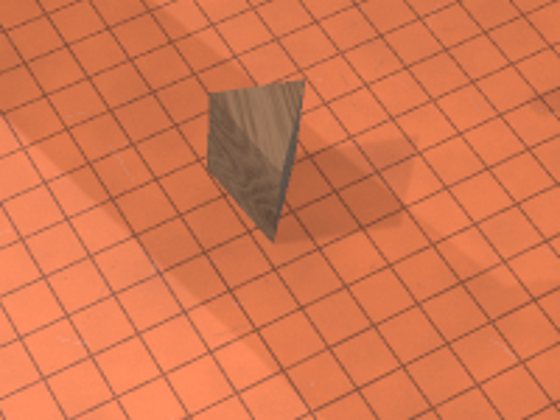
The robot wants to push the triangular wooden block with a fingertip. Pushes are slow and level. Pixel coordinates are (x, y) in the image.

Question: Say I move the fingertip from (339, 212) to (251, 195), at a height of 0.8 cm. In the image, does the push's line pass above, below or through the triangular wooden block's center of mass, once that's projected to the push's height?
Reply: Below it

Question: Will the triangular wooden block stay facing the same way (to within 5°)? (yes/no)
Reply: no
